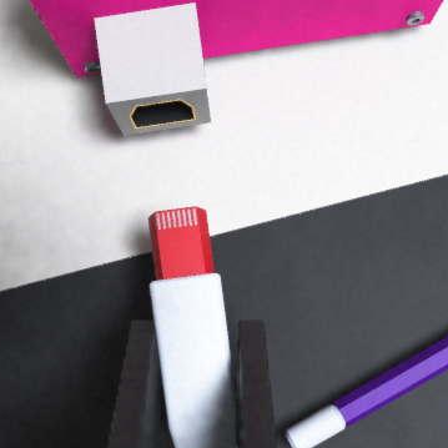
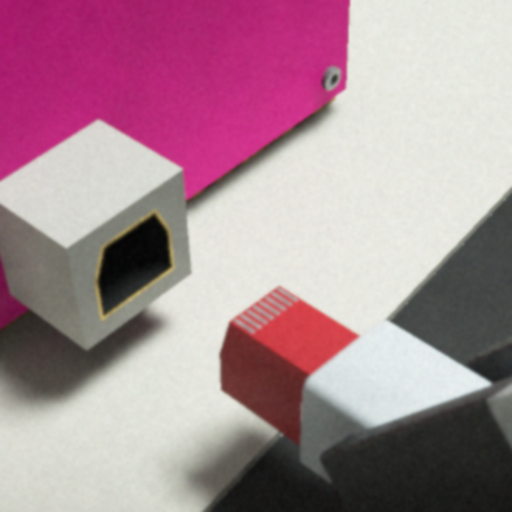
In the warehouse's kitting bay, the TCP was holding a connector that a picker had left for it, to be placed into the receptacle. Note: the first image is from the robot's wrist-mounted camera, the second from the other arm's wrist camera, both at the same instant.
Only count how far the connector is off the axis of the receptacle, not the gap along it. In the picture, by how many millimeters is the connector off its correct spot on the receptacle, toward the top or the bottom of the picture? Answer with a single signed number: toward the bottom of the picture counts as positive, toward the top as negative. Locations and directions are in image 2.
-0.8 mm
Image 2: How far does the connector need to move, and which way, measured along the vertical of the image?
0.8 mm toward the bottom
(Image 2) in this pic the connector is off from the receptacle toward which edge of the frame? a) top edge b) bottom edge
a
